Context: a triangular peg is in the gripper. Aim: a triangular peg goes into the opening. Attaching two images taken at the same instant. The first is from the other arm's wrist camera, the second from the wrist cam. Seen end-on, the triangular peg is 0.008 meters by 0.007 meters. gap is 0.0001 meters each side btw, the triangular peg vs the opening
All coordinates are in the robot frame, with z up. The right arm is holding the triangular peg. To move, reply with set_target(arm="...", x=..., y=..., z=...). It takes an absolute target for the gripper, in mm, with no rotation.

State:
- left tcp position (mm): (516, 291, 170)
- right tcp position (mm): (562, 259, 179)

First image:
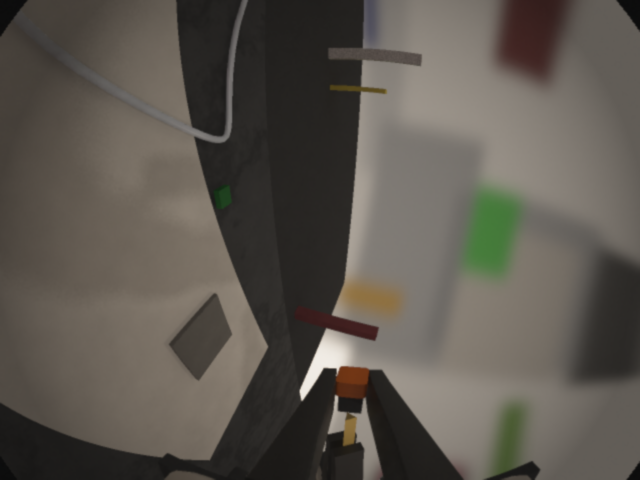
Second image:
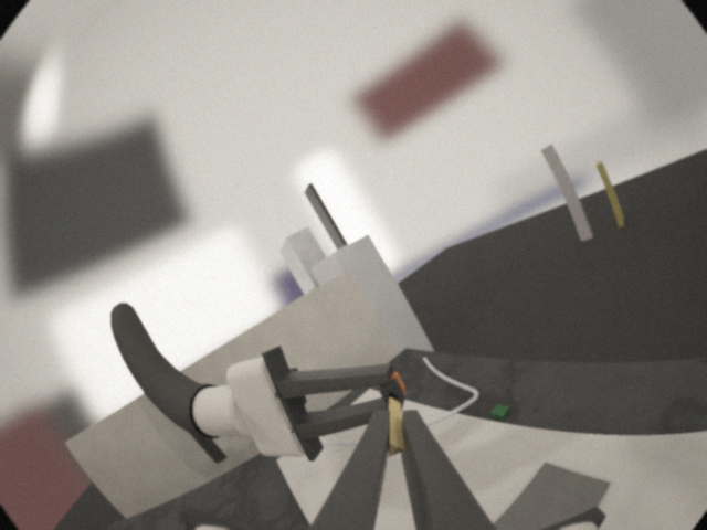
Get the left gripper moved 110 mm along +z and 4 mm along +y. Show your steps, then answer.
Now at (516, 291, 170)
Move by (0, 4, 110)
x: 516 + 0 = 516
y: 291 + 4 = 295
z: 170 + 110 = 280
Final answer: set_target(arm="left", x=516, y=295, z=280)
